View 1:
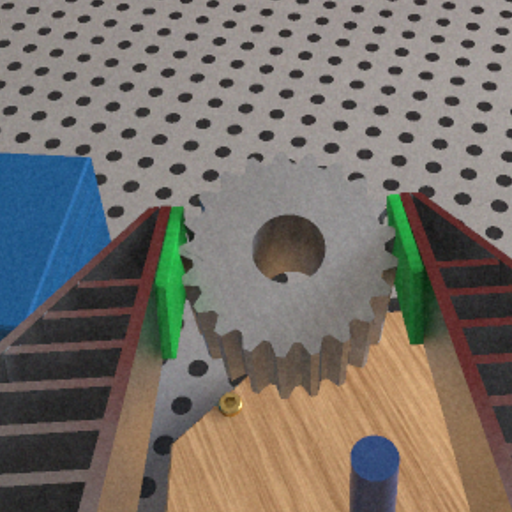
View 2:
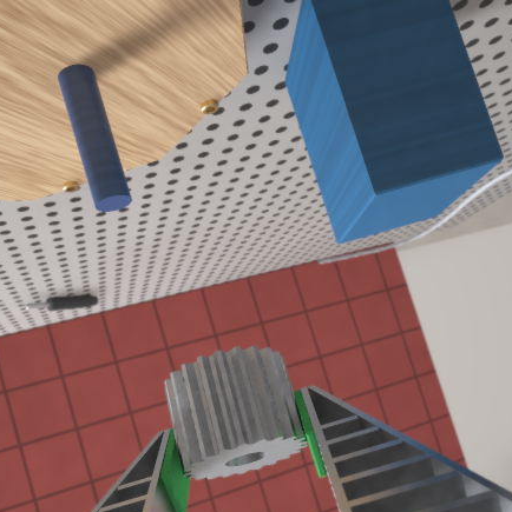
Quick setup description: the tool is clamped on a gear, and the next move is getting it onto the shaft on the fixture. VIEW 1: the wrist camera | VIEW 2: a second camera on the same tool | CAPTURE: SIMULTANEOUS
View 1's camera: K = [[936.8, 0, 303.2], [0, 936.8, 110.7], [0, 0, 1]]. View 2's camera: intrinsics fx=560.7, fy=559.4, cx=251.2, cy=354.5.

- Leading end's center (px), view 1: x=291, y=302
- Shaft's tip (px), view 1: x=375, y=457
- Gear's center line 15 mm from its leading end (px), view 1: x=289, y=266
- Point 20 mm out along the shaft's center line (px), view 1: x=378, y=399
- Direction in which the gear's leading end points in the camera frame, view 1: [0.01, 0.51, 0.86]
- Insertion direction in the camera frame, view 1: [0.02, 0.75, 0.66]
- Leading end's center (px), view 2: x=224, y=374
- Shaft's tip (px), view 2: x=113, y=203
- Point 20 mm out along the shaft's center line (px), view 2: x=136, y=279
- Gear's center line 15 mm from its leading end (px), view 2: x=239, y=432
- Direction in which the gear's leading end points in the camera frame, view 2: [-0.25, -0.89, 0.38]
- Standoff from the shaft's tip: 48.7 mm
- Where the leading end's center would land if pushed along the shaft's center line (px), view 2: x=167, y=185
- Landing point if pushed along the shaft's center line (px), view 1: x=299, y=463

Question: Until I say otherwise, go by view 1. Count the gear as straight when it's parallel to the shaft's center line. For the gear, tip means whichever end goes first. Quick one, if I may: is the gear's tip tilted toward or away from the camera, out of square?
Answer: Away

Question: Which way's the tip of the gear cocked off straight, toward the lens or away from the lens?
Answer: Away

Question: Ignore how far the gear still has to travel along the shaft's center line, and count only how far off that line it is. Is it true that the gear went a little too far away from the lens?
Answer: No

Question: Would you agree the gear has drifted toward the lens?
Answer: Yes

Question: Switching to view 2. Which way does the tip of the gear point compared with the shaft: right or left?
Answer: Right

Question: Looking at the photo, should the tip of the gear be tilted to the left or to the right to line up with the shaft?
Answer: To the left.
